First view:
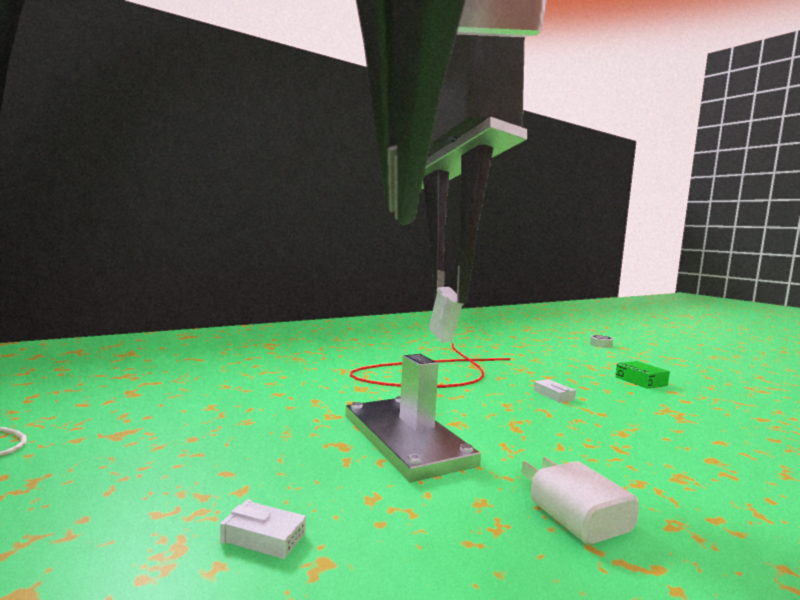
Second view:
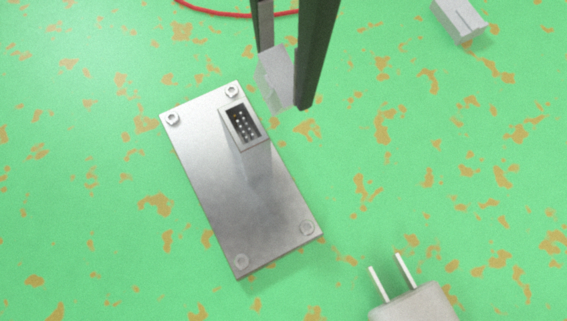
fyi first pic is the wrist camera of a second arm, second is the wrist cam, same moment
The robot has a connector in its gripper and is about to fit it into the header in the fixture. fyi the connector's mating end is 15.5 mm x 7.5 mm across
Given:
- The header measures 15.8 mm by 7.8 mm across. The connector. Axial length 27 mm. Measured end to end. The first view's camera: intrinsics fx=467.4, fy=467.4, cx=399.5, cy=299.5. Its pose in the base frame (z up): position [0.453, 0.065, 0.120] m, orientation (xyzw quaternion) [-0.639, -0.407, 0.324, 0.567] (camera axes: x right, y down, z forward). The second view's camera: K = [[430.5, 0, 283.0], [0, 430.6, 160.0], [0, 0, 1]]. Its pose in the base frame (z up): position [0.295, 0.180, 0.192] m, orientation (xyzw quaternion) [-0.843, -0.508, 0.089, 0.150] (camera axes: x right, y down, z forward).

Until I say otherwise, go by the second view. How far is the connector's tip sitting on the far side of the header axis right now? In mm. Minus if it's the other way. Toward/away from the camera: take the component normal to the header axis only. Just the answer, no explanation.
4.1

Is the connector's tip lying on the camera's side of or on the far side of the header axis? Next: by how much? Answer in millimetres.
Far side, 4.1 mm

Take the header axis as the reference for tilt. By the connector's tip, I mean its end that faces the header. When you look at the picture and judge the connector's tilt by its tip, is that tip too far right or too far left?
The tip is too far left.

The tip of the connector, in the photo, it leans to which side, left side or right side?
left

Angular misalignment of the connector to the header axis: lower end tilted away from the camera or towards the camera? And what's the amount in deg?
Away, 19°

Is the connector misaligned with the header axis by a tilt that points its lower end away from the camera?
Yes
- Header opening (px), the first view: (420, 358)
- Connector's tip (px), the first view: (440, 335)
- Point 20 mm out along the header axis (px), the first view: (422, 324)
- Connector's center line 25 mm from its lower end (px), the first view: (449, 297)
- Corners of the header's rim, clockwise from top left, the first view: (407, 355), (419, 354), (433, 361), (421, 362)
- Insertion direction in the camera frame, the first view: [-0.05, 0.99, 0.15]
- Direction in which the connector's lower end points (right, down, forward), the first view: [-0.18, 0.87, 0.45]
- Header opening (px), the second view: (243, 123)
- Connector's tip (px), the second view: (272, 92)
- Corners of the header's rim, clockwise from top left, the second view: (224, 110), (243, 102), (262, 135), (243, 145)
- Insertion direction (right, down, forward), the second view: [0.00, 0.34, 0.94]
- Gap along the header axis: 13.1 mm
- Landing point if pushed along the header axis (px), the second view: (273, 109)
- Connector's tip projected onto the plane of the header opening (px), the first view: (438, 357)
